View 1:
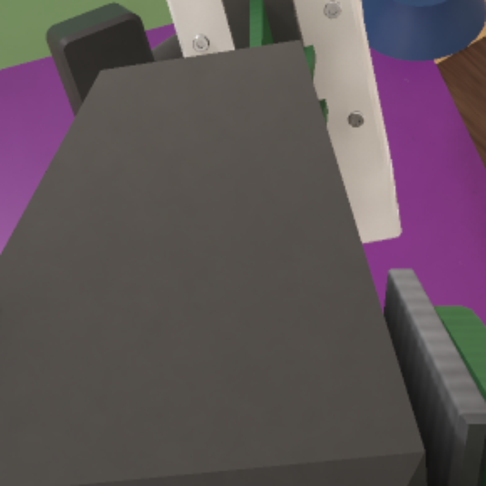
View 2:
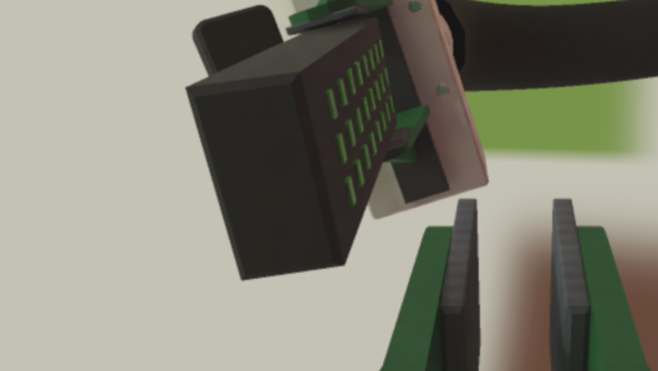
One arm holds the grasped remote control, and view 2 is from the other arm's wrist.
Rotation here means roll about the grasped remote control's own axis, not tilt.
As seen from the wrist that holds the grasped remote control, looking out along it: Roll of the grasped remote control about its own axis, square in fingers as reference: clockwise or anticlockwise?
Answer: anticlockwise
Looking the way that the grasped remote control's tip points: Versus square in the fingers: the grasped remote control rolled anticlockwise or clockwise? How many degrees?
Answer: anticlockwise, 9°
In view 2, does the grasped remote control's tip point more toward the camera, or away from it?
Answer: toward
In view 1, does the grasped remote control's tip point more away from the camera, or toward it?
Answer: away
